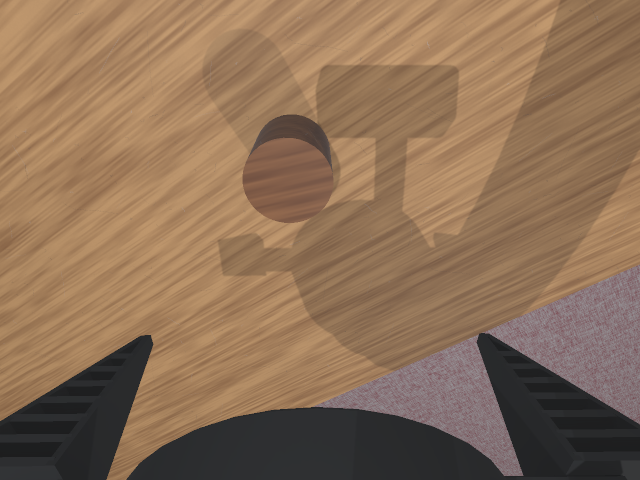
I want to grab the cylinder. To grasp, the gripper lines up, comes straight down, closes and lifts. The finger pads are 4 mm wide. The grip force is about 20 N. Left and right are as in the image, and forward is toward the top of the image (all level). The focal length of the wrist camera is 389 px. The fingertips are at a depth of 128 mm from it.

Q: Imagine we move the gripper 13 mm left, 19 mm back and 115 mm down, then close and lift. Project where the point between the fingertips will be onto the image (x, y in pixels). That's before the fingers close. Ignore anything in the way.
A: [293, 224]

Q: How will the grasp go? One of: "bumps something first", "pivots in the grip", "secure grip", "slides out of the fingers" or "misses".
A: misses
